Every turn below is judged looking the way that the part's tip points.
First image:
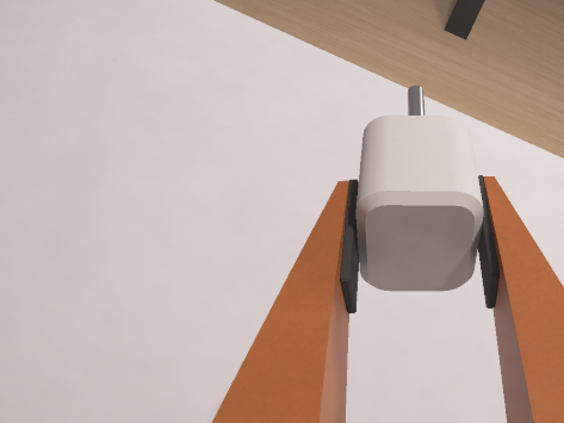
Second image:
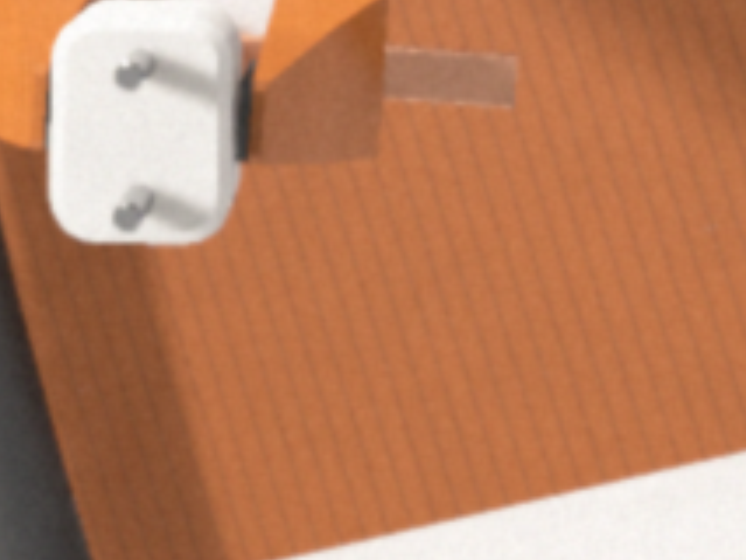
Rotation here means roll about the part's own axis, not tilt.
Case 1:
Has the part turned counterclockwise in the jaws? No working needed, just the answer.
no

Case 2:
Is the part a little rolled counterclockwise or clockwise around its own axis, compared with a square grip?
clockwise

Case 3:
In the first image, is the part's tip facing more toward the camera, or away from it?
away
